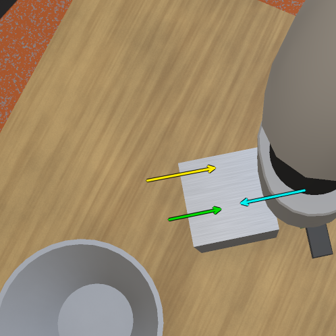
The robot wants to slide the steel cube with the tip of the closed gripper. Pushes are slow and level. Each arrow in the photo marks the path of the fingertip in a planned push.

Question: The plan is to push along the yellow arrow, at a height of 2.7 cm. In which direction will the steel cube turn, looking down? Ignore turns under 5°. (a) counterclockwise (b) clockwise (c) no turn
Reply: b
